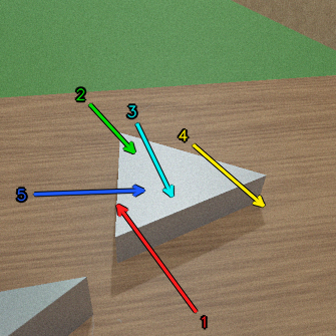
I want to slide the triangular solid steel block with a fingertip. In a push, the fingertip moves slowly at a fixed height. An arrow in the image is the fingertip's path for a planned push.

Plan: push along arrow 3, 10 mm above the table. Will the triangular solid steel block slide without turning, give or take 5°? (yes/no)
no
